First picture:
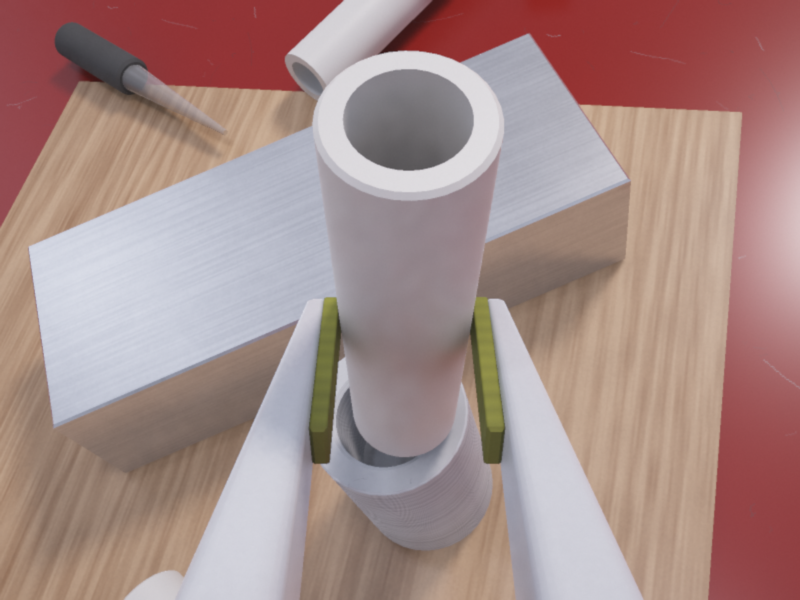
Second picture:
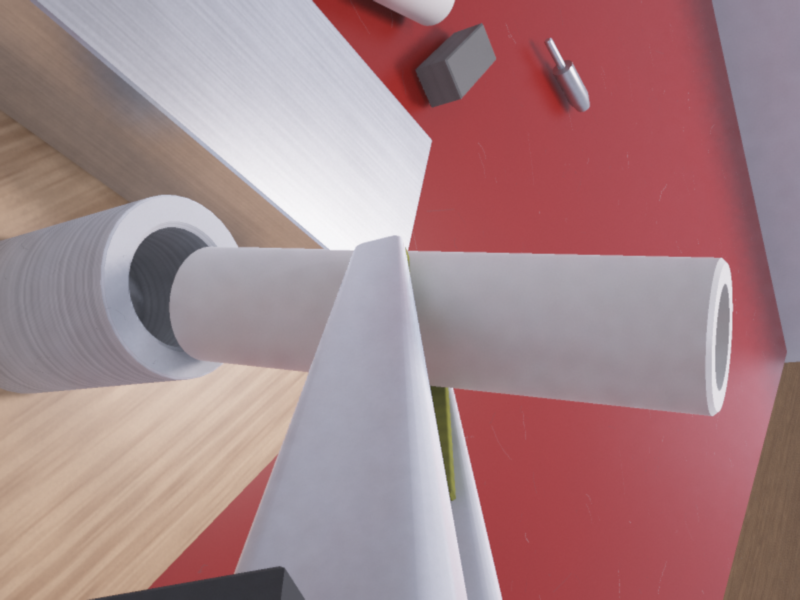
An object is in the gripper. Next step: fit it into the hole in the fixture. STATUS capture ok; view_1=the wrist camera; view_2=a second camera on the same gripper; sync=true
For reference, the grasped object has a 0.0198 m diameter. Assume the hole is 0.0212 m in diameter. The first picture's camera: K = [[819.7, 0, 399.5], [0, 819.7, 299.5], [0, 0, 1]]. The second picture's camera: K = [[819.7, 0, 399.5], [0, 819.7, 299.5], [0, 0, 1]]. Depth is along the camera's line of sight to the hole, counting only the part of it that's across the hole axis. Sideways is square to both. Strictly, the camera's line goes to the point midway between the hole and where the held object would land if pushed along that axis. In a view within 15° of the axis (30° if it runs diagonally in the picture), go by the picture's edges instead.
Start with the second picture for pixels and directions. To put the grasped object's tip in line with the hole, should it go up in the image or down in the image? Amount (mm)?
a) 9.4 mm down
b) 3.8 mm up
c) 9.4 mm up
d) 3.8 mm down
b
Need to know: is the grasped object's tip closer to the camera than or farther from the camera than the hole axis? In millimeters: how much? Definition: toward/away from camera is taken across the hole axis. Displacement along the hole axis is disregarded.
farther, 2.1 mm
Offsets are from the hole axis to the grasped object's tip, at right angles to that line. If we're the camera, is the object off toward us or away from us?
away from us
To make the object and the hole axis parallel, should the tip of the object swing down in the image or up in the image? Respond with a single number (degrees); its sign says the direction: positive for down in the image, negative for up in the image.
10.1
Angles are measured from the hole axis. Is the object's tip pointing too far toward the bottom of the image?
No
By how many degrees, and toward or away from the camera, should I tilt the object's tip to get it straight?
5.4 degrees, away from the camera.
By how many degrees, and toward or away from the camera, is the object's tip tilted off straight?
5.4 degrees, toward the camera.
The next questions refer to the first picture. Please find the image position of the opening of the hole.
[386, 414]
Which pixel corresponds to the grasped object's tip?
[404, 407]
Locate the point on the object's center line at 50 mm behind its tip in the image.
[406, 278]
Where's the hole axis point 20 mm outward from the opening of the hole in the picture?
[362, 373]
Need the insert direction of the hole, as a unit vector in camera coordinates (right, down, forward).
[0.20, 0.48, 0.85]
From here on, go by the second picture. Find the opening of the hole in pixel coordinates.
[183, 286]
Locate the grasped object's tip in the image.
[210, 304]
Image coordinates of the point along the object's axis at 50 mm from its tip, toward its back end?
[477, 321]
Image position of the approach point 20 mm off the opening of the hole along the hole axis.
[266, 270]
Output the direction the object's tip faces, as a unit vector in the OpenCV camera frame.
[-0.88, -0.05, 0.47]
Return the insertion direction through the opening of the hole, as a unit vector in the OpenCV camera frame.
[-0.81, 0.12, 0.57]
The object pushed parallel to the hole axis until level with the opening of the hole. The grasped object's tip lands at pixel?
[196, 306]
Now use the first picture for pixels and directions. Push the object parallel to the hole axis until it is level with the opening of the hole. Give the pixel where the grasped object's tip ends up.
[408, 413]
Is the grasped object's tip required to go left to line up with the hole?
yes
